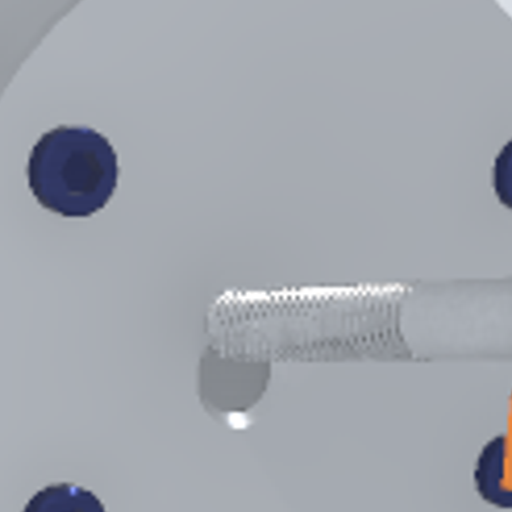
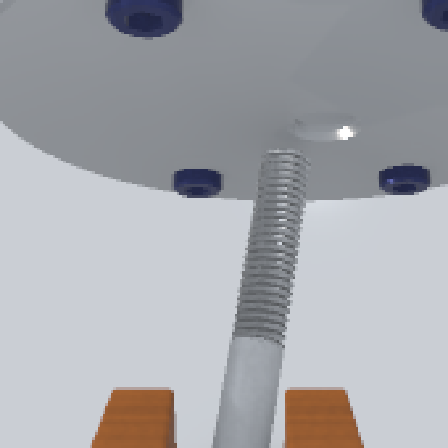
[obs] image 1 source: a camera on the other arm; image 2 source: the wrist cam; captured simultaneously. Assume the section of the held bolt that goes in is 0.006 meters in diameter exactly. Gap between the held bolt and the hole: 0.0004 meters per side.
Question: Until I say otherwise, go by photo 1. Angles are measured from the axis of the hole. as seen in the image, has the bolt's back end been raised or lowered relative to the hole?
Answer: it's been raised.

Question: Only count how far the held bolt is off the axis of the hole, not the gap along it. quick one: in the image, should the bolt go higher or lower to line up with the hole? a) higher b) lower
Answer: b

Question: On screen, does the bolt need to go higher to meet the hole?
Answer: No

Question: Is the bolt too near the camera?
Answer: Yes

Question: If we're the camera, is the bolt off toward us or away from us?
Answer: toward us
